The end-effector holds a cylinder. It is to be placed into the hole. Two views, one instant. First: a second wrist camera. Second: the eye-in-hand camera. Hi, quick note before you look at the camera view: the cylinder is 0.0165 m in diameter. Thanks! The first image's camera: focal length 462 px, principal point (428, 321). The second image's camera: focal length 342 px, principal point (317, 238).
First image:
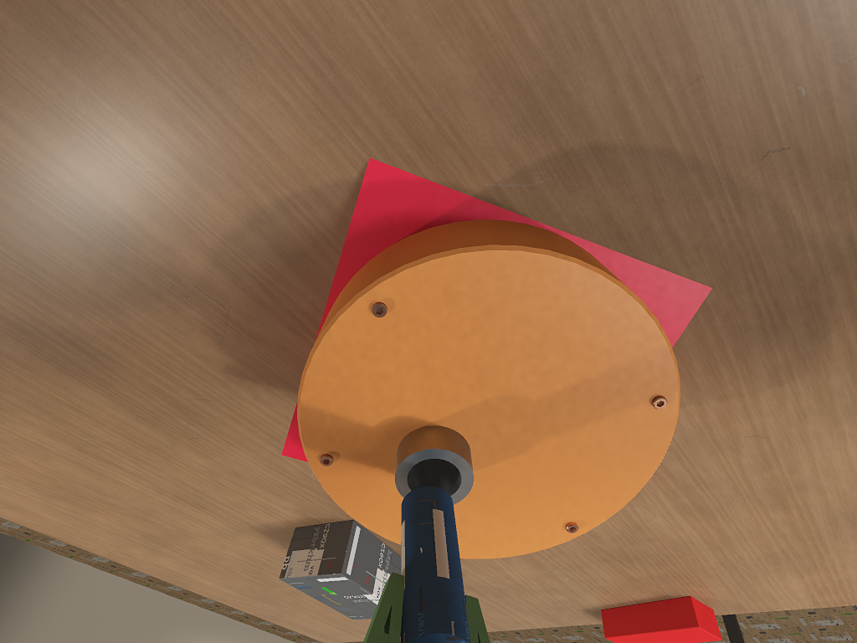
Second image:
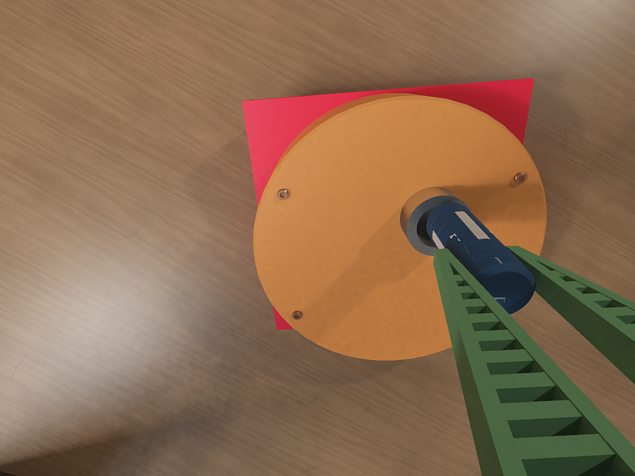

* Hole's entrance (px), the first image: (434, 479)
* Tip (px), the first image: (427, 502)
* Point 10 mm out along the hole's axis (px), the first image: (434, 503)
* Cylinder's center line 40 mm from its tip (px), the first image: (434, 632)
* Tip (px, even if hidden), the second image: (447, 222)
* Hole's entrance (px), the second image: (439, 226)
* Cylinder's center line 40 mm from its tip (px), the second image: (492, 280)
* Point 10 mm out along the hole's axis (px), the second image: (448, 237)
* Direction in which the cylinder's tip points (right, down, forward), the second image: [0.04, -0.43, 0.90]
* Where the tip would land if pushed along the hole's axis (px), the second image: (442, 216)
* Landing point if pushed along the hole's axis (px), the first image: (427, 488)

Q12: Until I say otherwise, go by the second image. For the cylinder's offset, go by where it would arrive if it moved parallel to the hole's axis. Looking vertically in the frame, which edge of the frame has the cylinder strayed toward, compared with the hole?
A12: The top edge

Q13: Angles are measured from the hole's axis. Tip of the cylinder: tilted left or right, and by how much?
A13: Right by 3°

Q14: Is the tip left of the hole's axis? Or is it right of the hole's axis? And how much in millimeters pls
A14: Right, 0.6 mm

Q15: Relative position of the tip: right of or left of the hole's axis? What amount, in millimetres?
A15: Right, 0.6 mm

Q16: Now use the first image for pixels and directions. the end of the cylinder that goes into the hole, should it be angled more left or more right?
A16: right

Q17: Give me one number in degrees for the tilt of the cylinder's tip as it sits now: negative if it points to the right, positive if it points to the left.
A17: +3°

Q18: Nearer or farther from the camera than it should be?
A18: farther

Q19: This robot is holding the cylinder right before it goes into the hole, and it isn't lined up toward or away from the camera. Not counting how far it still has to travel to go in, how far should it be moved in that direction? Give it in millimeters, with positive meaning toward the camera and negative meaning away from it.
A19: +3.8 mm
